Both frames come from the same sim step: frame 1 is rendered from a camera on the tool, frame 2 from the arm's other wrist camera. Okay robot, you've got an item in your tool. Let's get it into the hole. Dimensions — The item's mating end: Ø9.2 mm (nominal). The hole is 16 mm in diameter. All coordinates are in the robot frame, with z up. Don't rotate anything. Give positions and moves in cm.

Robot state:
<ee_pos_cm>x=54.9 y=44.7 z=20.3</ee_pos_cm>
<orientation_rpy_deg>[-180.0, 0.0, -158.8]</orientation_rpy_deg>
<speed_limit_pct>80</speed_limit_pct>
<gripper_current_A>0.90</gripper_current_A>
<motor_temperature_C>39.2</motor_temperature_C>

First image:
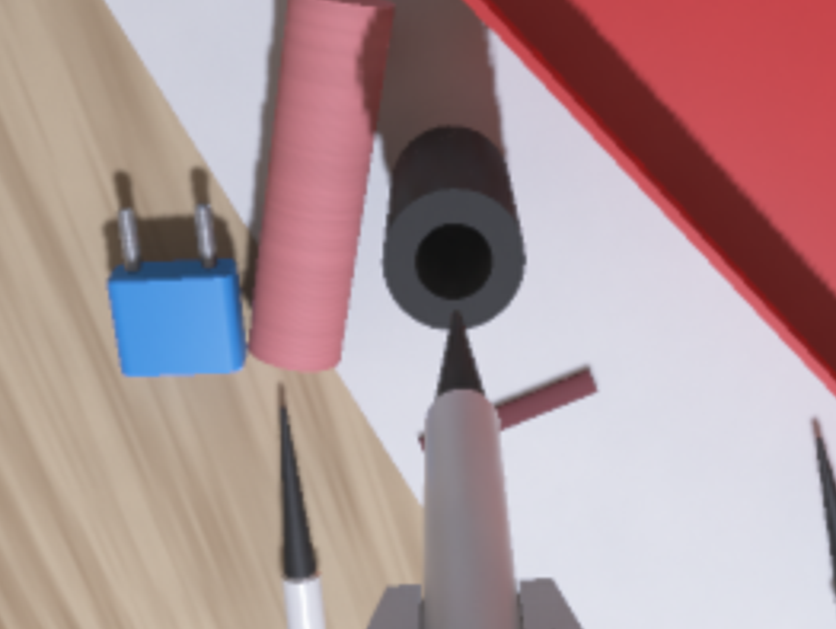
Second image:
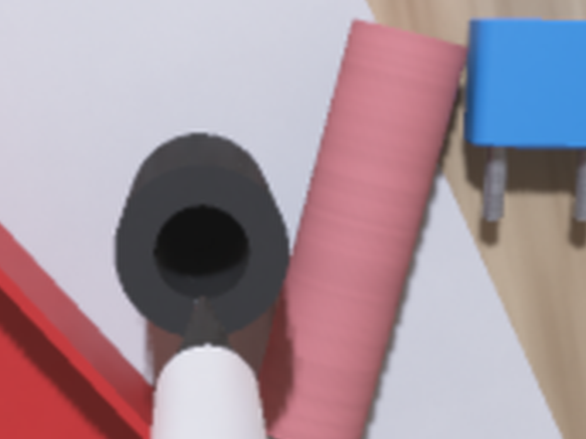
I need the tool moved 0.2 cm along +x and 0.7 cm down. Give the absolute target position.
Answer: x=55.1 y=44.7 z=19.6
